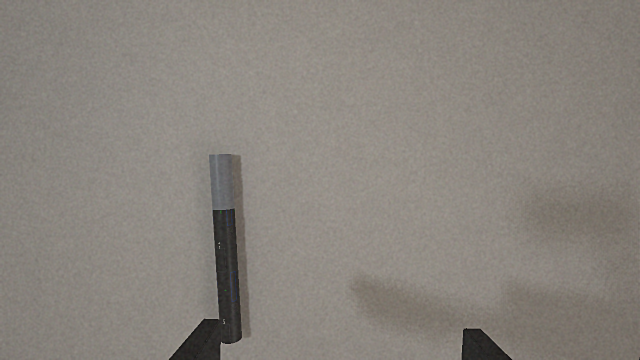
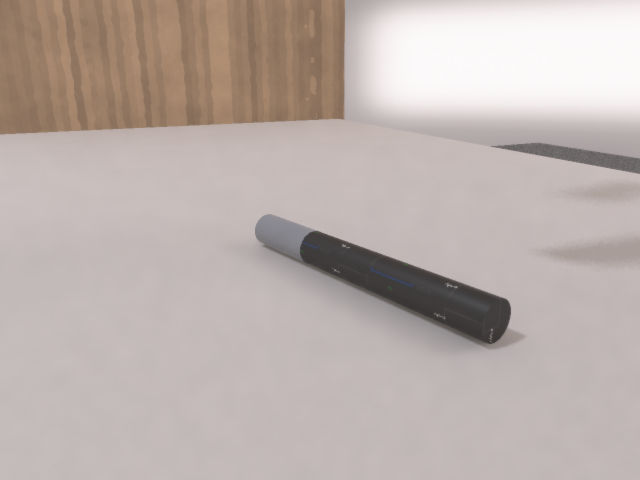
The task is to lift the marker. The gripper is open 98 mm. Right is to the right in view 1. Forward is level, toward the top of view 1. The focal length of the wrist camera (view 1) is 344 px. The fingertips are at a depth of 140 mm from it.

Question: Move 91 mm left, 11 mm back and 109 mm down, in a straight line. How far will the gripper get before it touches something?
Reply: All the way

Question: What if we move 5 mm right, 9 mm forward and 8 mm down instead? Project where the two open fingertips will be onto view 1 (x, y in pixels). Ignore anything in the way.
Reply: (238, 309) and (467, 318)

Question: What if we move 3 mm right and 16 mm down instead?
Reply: (238, 320) and (455, 328)

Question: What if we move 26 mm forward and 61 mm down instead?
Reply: (251, 238) and (420, 244)
